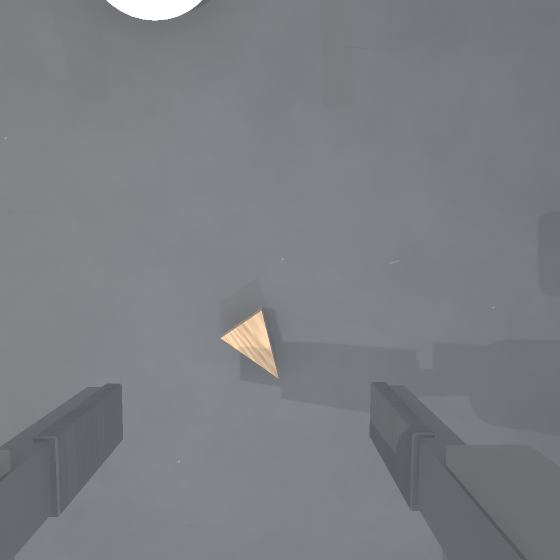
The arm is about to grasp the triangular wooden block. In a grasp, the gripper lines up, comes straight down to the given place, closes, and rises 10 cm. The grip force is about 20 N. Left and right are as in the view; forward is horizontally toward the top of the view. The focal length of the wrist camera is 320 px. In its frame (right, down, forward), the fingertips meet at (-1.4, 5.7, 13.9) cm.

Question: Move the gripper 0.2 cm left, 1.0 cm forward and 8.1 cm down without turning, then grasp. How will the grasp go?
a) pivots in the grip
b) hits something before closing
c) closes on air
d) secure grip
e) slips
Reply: d

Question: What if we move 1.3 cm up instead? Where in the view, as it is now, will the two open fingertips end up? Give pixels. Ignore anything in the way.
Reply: (106, 428) and (380, 425)

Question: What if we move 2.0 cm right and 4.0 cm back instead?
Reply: (172, 499) and (412, 495)

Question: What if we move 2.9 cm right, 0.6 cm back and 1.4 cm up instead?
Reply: (181, 441) and (452, 439)
